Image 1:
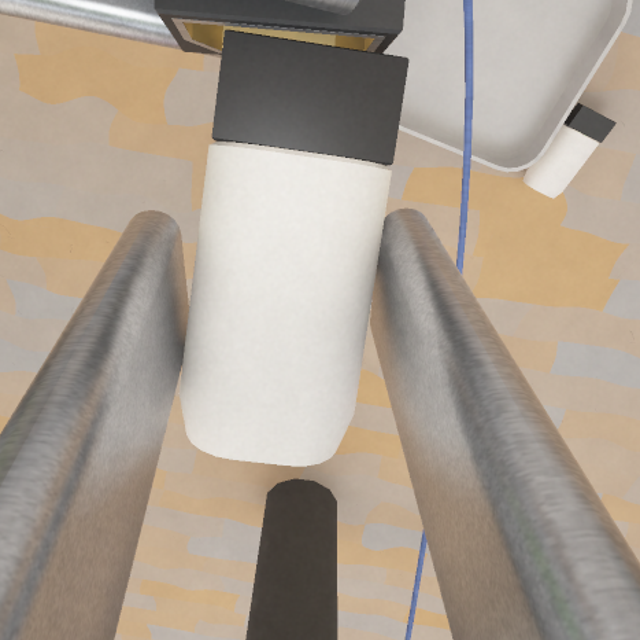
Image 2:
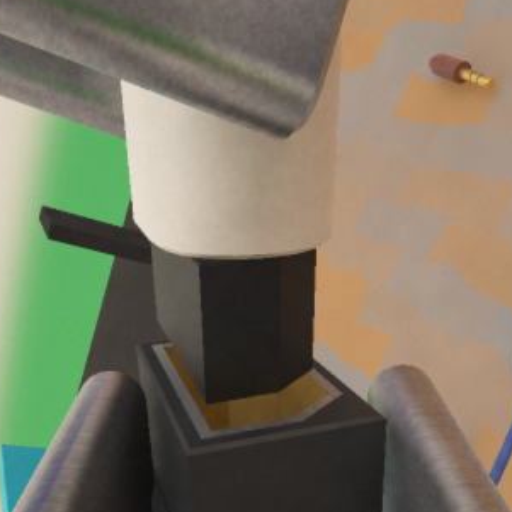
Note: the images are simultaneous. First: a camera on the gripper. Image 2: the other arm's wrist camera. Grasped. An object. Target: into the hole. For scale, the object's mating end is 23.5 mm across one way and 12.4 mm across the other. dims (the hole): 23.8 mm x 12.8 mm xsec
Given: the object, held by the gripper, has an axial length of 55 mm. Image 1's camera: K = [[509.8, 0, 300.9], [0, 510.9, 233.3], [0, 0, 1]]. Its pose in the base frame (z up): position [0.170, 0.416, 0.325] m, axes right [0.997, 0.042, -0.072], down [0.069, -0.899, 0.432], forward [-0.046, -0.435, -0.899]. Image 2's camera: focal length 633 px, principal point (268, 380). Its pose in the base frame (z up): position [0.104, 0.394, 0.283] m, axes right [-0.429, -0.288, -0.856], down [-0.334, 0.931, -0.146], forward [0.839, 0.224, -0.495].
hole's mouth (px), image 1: (279, 43)
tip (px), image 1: (314, 55)
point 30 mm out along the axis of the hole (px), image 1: (266, 262)
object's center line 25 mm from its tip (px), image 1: (290, 234)
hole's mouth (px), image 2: (242, 373)
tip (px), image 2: (232, 350)
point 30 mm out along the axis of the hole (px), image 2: (227, 59)
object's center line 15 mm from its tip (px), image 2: (228, 215)
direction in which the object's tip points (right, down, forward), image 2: [0.00, 0.90, 0.44]
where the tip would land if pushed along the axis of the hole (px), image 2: (232, 358)
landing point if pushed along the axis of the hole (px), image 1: (315, 47)
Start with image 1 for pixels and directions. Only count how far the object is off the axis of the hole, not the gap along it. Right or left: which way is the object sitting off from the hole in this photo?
right
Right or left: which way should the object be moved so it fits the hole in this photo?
left
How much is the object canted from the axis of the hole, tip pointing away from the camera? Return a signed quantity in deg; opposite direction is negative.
0
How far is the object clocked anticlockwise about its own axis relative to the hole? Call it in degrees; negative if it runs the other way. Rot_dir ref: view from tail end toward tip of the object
1
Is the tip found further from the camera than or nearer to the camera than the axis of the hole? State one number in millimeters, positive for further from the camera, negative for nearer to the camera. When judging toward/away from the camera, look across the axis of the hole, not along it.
0.6
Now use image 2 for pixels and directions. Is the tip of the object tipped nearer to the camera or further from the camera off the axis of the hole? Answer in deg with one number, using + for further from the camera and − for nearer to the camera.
4
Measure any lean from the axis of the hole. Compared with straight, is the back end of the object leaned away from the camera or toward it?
Toward the camera
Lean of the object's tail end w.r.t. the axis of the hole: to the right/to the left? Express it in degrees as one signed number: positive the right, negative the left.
1
